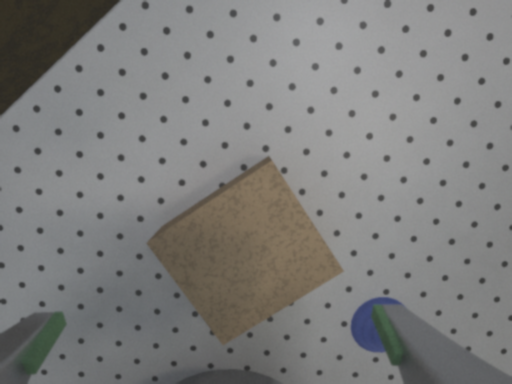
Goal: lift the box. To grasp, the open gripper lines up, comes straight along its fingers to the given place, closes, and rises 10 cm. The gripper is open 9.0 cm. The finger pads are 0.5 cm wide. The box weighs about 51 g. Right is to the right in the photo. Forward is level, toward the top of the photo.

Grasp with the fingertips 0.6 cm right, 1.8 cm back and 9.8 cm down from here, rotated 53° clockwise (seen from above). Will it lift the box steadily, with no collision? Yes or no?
Yes
